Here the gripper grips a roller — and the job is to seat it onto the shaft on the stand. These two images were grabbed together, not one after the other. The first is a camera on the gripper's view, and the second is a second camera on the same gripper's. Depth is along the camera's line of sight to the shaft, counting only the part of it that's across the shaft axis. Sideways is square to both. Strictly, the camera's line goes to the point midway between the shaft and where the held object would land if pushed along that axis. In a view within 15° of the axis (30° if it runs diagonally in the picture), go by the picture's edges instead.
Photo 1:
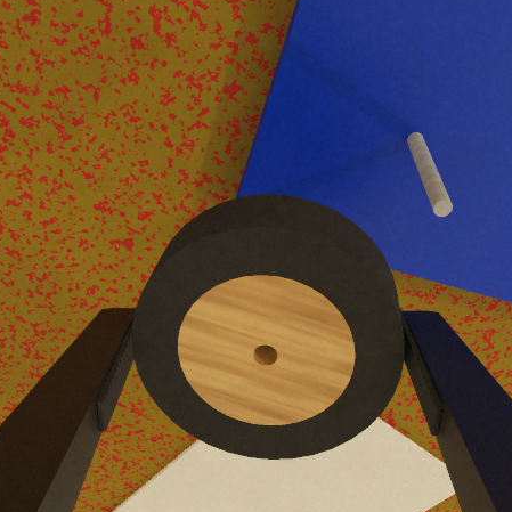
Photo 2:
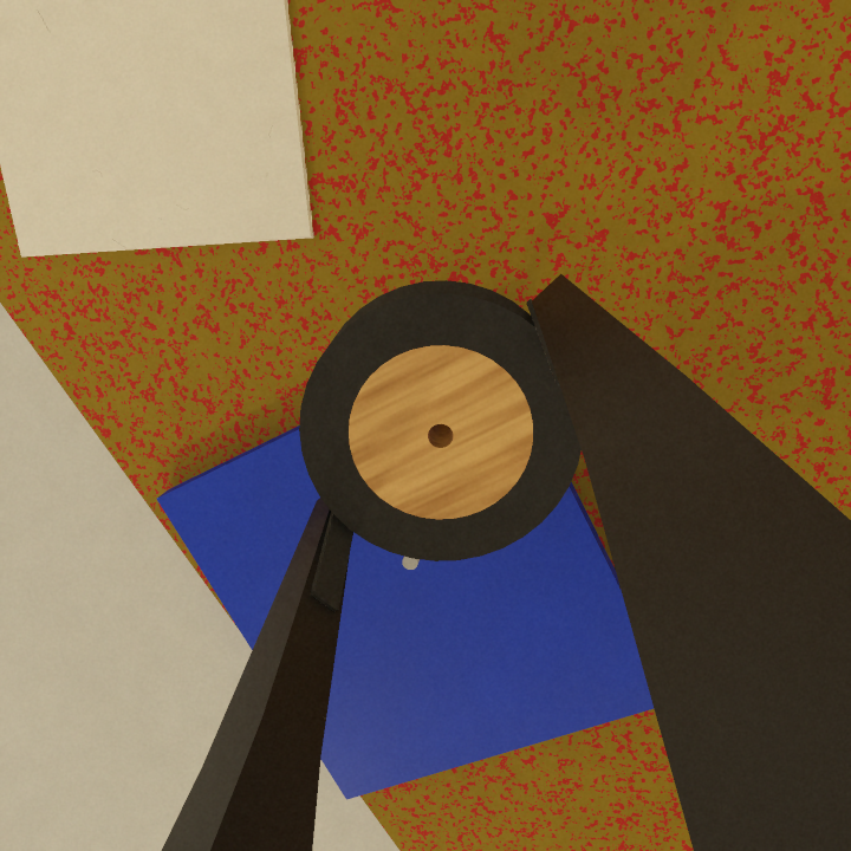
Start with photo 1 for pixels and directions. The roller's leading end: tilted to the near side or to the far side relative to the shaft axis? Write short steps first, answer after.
If it were straight, the roller would be seen about 36° from end-on
It's seen about 29° from end-on
Its rear end leans 36 - 29 = 7° to the near side, so its leading end points to the far side
So: Far side

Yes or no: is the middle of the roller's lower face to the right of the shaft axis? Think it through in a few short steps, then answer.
Leading end at (273, 310), shaft at (443, 208)
Gap along the axis ≈ 3.5 mm
Pushed straight on, it lands at (273, 299)
Its miss has a component of 182.3 px left
Scale that way ≈ 5.75 px/mm
Offset = 182.3 / 5.75 = 31.7 mm
So: No

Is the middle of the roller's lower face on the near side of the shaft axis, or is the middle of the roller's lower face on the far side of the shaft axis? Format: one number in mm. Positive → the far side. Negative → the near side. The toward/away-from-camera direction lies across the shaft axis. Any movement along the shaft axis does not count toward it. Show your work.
Photo 1: leading end at (273, 310), shaft at (443, 208)
Photo 2: leading end at (441, 407), shaft at (409, 562)
Let g be the gap along the axis, d the offset away from photo 1's camera, and s the offset to the right in photo 1
s ≈ -31.7 mm
In photo 1 it looks 4.7 mm out along the axis: 0.51 g + 0.83 d + 0.22 s = 4.7
In photo 2 it looks -27.1 mm out along the axis: 0.51 g - 0.18 d + 0.84 s = -27.1
Solving: g = 3.3 mm, d = 12.0 mm
So: 12.0

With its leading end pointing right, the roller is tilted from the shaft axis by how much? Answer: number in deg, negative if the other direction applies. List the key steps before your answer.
Leading end at (273, 310)
10 mm back along its center line: (268, 339)
If it were straight, that would be at (273, 345)
The difference has a component of 3.3 px left
At about 5.85 px/mm, that's 3.3 / 5.85 = 0.6 mm
Its rear end leans asin(0.6 / 10) = 3° that way, so its leading end points right
So: 3
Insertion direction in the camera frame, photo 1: [0.02, -0.62, 0.78]
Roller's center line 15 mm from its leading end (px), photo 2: (440, 436)
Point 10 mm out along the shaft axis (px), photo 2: (399, 588)
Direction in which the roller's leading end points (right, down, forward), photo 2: [0.03, -0.33, 0.94]
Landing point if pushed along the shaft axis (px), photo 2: (444, 401)

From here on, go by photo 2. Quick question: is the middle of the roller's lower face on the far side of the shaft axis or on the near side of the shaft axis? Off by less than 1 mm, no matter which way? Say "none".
Near side

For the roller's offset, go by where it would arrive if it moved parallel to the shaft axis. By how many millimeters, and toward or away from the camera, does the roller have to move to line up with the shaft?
33.3 mm away from the camera.
